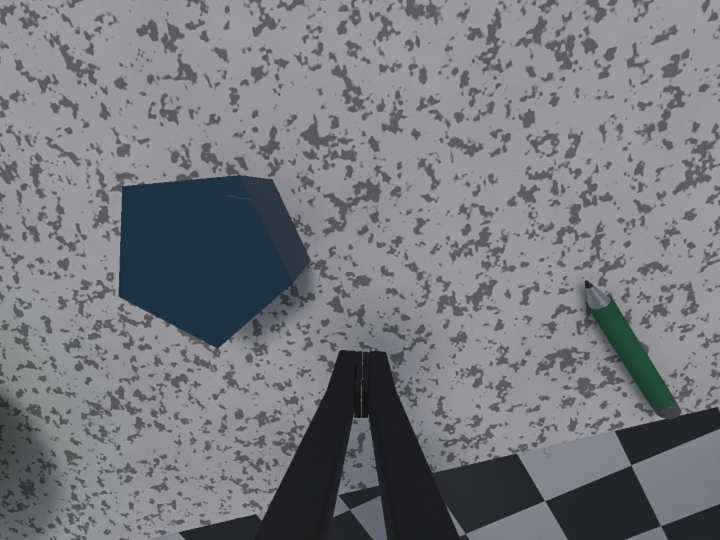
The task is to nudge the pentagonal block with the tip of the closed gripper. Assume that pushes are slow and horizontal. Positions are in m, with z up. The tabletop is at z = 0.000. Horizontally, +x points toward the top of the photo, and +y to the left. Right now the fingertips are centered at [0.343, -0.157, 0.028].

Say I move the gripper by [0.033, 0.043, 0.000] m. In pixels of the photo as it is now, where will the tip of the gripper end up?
[255, 287]

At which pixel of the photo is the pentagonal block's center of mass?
[221, 251]

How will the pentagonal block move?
It slides along with almost no turn.

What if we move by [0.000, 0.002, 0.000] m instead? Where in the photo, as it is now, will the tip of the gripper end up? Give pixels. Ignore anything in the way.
[357, 362]
